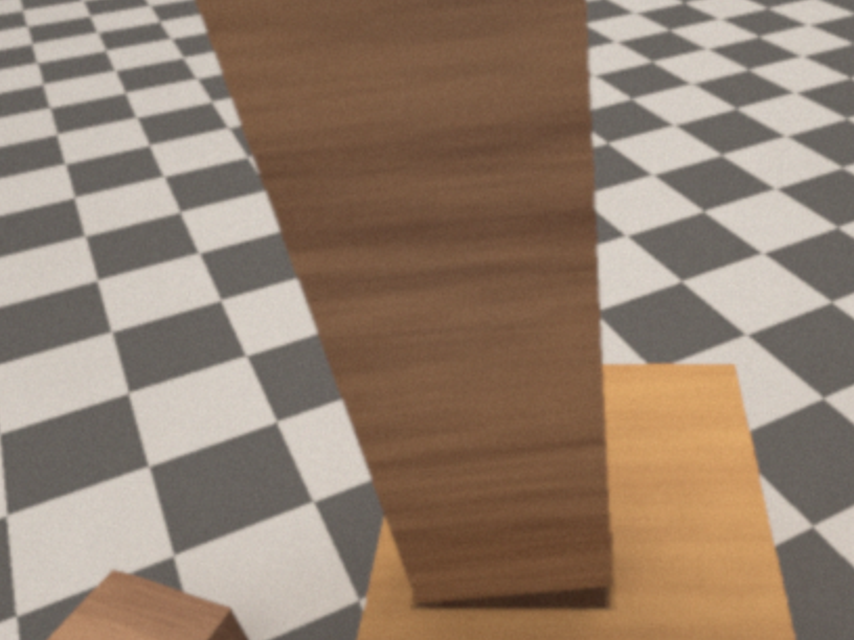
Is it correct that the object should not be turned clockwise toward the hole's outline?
No
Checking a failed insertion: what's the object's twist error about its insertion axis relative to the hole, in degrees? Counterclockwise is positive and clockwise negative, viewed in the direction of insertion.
4°
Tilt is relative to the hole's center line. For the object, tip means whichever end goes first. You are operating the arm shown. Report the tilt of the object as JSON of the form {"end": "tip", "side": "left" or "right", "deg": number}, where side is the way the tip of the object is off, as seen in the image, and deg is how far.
{"end": "tip", "side": "right", "deg": 3}
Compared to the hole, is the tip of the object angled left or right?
Right.
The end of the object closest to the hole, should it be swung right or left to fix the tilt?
It should be swung left.
